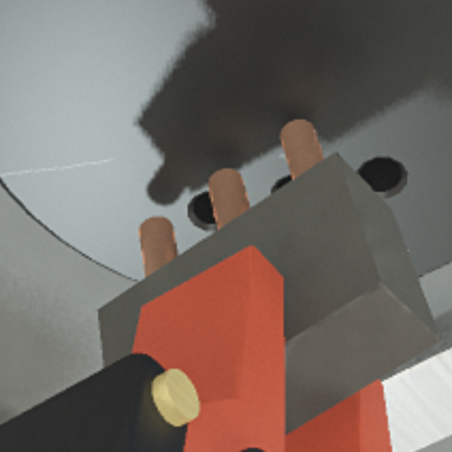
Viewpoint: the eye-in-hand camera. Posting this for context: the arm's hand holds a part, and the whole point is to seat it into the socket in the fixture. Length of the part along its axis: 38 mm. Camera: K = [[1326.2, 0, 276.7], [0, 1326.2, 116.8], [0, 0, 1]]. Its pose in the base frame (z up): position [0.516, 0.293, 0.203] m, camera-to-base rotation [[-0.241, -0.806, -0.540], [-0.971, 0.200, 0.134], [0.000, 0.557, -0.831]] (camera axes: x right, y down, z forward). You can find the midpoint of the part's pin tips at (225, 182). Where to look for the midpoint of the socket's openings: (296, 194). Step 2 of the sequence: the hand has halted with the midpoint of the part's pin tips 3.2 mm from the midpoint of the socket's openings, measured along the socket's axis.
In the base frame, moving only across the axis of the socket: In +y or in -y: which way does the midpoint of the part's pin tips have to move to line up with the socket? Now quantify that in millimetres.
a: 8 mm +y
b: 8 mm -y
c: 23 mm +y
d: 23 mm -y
b

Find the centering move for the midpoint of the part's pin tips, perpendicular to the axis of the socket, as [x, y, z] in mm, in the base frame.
[-6.8, -8.2, 0.0]

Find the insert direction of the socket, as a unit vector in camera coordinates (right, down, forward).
[0.00, -0.56, 0.83]

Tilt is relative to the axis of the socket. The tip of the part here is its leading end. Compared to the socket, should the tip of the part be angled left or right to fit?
Right.

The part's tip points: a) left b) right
a

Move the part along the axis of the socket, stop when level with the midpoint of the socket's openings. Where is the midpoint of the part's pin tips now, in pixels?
(226, 168)

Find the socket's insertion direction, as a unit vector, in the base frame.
[0.00, 0.00, -1.00]

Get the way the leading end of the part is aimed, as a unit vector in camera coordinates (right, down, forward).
[-0.18, -0.61, 0.77]

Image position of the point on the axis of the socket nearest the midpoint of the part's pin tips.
(296, 209)

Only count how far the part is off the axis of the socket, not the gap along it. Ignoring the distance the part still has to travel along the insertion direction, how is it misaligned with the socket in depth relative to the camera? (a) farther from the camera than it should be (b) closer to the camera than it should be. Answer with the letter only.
b

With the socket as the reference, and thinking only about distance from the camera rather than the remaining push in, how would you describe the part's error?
Closer to the camera than the target

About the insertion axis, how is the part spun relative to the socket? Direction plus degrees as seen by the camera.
CCW 22°

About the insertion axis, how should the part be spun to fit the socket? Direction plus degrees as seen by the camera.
CW 22°

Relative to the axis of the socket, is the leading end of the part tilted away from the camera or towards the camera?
Towards

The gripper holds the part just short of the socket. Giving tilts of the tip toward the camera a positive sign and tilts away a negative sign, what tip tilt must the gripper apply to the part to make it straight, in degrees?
-4°

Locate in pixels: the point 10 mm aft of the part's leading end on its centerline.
(237, 232)

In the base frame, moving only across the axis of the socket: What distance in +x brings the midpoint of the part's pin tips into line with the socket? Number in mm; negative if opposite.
-7

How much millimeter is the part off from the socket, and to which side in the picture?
10 mm to the left

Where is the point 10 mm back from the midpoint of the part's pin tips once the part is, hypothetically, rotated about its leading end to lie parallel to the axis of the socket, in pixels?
(223, 228)

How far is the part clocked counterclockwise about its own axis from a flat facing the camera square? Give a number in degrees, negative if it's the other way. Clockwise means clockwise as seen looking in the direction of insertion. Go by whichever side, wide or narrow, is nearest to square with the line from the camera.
26
